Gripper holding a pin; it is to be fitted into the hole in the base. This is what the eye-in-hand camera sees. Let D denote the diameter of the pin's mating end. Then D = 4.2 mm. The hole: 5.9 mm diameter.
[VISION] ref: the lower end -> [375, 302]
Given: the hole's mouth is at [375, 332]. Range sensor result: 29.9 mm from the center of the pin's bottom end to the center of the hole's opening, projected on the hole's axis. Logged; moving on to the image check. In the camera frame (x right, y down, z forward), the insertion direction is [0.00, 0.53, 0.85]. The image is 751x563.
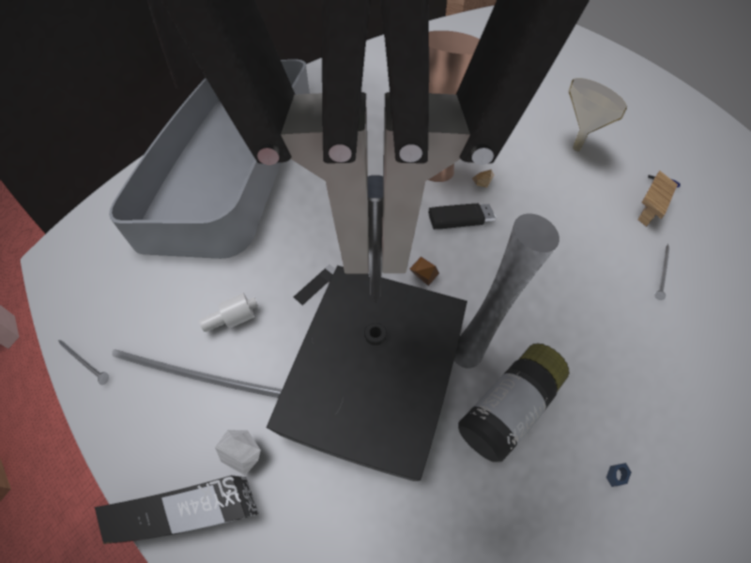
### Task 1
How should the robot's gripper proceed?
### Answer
It's lined up and straight, so slide it straight in.
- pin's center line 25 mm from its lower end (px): [375, 267]
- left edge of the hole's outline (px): [369, 332]
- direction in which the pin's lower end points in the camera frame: [0.00, 0.53, 0.85]
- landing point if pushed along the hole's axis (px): [375, 332]
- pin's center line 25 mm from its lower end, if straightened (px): [375, 267]
